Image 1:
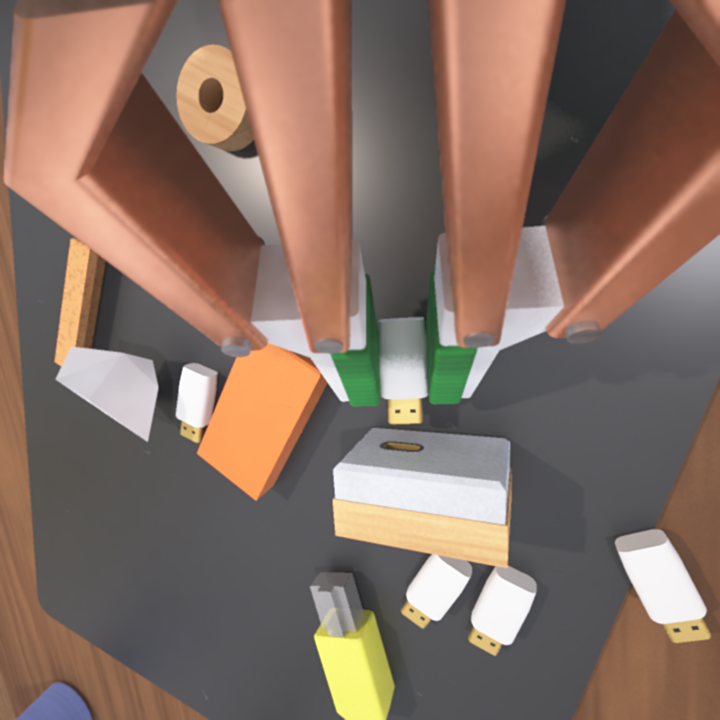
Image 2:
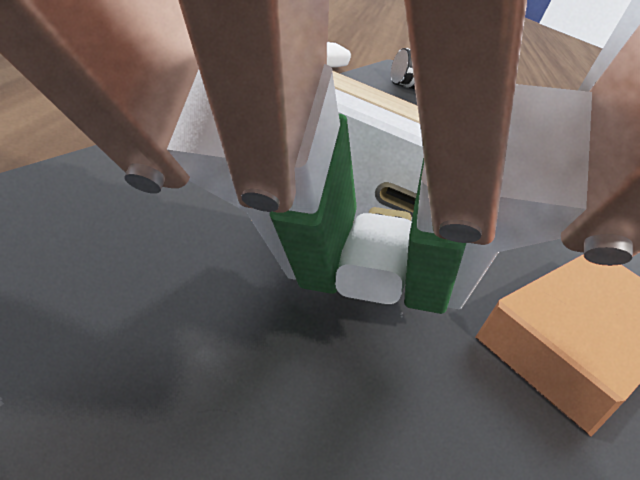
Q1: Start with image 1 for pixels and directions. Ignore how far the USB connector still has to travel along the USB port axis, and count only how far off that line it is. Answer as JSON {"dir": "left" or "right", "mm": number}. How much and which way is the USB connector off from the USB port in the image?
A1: {"dir": "right", "mm": 1}
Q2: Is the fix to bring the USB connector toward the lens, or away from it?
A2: Toward the lens, 1 mm.
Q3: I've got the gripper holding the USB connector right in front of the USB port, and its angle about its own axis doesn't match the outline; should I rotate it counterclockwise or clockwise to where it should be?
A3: Rotate it 16° clockwise.
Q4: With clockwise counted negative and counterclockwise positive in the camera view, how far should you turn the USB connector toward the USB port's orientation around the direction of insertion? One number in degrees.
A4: -16°
